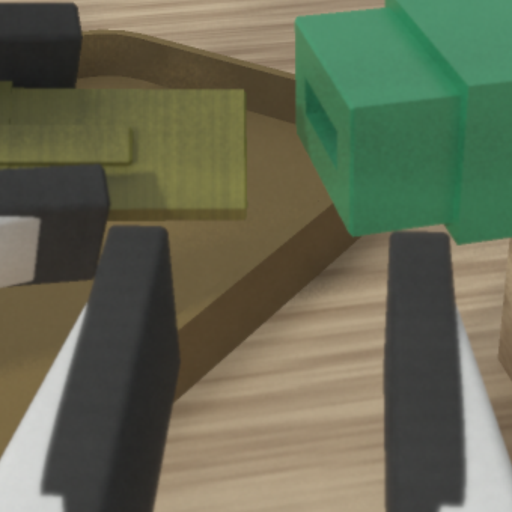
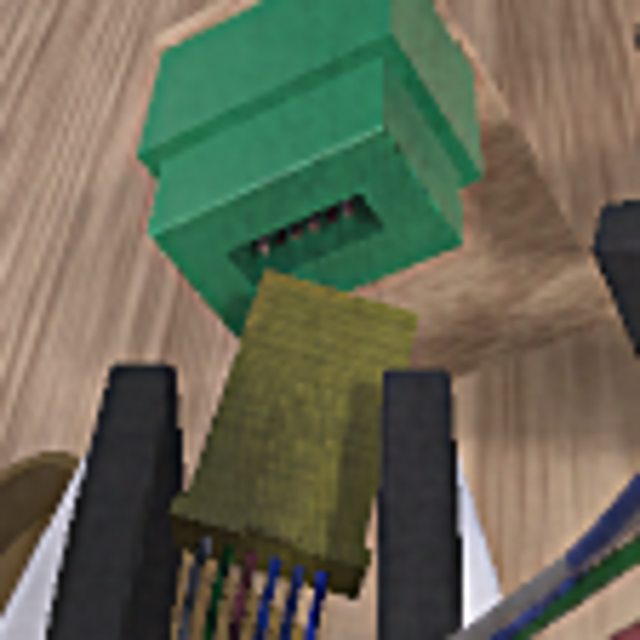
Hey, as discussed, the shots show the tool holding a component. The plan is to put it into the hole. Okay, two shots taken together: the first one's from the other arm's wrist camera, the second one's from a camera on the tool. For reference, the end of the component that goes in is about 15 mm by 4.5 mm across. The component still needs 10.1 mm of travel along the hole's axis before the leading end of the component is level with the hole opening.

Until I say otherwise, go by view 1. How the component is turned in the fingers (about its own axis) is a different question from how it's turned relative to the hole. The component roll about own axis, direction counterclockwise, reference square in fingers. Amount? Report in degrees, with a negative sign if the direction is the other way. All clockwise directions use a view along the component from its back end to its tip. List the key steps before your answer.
Across its tip, its midline runs from [245, 97] to [247, 214]
Square in the fingers, that would run from [245, 103] to [247, 210]
So it's rolled about 10° clockwise
So: -10
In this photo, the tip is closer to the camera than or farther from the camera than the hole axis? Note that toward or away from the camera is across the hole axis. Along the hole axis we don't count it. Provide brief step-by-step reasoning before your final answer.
View 1: tip at [246, 155], hole at [320, 122]
View 2: tip at [338, 305], hole at [304, 241]
Let g be the gap along the axis, d the offset away from view 1's camera, and s the offset downward in view 1
s ≈ 2.9 mm
In view 1 it looks 9.3 mm out along the axis: 0.98 g + 0.22 d = 9.3
In view 2 it looks 5.8 mm out along the axis: 0.63 g + 0.68 d + 0.36 s = 5.8
Solving: g = 10.0 mm, d = -2.3 mm
So: Closer
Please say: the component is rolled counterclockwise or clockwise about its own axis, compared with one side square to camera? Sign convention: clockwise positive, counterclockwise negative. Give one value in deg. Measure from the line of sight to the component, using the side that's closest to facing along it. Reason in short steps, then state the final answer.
Across its tip, its midline runs from [245, 97] to [247, 214]
Square to the camera, that would run from [246, 92] to [246, 217]
So it's rolled about 21° counterclockwise
So: -21
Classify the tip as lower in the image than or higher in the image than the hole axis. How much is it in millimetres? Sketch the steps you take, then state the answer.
Tip at [246, 155], hole at [320, 122]
Gap along the axis ≈ 10.1 mm
Pushed straight in, it lands at [327, 145]
Its miss has a component of 23.7 px down in the image
Scale that way ≈ 8.22 px/mm
Offset = 23.7 / 8.22 = 2.9 mm
So: 2.9 mm lower
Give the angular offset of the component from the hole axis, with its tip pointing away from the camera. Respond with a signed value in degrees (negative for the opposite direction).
-8
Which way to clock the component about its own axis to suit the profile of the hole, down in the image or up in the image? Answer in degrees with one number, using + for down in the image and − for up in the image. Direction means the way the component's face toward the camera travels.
-41
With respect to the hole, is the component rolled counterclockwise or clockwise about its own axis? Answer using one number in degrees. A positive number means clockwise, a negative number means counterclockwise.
+41
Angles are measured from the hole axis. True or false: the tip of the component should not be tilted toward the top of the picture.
False
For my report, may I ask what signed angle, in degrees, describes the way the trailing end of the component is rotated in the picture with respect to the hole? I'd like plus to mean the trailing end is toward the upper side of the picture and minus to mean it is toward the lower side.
+7°
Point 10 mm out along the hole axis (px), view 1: [240, 131]
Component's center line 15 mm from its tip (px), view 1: [119, 155]
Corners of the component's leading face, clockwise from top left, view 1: [246, 89], [247, 208], [246, 220], [245, 105]
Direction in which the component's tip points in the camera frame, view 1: [1.00, -0.01, 0.08]
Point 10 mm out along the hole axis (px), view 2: [300, 307]
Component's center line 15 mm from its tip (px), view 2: [304, 423]
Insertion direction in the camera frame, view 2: [0.03, -0.72, 0.69]
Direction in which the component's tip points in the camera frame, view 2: [0.21, -0.74, 0.64]
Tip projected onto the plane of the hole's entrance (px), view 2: [341, 238]
